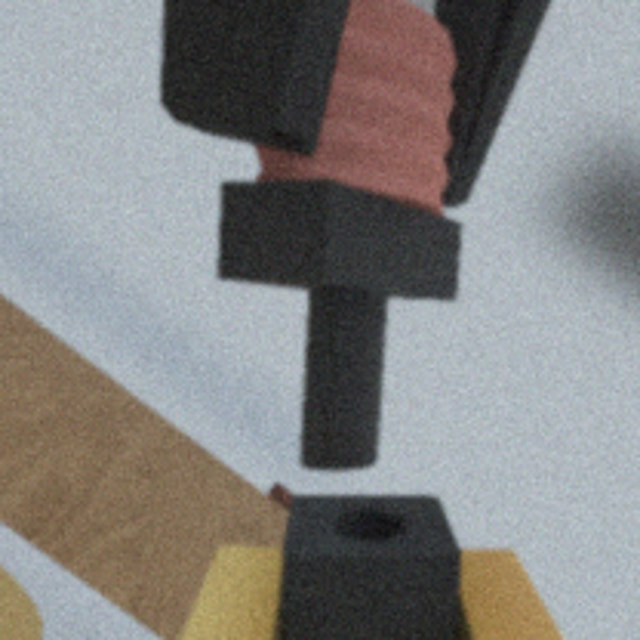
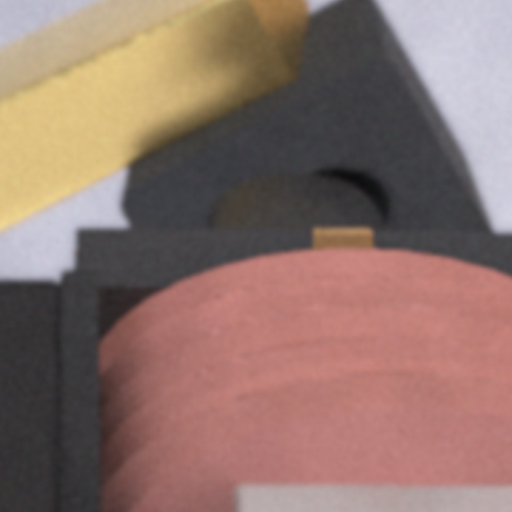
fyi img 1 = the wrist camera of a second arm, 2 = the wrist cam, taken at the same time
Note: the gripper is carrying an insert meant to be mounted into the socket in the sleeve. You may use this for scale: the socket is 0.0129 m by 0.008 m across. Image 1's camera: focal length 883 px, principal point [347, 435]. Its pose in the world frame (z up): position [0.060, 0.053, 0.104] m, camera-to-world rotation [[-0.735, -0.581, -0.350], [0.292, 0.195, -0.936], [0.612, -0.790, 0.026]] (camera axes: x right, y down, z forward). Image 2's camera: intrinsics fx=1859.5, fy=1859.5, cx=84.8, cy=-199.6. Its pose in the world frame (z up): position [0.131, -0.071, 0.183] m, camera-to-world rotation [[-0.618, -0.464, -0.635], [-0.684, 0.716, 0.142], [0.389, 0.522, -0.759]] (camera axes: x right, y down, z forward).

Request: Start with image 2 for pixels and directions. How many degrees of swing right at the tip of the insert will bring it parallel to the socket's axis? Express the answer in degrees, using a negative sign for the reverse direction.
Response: 5

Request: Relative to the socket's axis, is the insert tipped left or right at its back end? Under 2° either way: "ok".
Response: Right

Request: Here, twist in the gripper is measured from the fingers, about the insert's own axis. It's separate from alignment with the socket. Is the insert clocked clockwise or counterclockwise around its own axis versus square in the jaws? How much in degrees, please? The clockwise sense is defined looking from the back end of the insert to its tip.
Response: 0°

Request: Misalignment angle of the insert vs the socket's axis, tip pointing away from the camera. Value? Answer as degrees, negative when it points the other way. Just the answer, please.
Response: -1

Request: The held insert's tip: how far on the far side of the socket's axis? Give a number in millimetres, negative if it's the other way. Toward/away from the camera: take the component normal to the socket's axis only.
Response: -3.2

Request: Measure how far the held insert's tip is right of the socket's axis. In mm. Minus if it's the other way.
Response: -1.2

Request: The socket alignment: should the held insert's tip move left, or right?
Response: Right

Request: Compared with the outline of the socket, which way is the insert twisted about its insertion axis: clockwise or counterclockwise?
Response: It's twisted clockwise.
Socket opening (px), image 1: [368, 522]
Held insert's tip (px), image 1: [339, 464]
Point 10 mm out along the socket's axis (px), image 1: [370, 436]
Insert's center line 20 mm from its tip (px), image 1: [349, 285]
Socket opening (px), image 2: [310, 231]
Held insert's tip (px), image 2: [293, 220]
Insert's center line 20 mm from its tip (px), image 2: [330, 333]
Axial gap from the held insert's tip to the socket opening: 6.7 mm
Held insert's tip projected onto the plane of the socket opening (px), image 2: [291, 190]
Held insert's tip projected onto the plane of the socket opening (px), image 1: [338, 521]
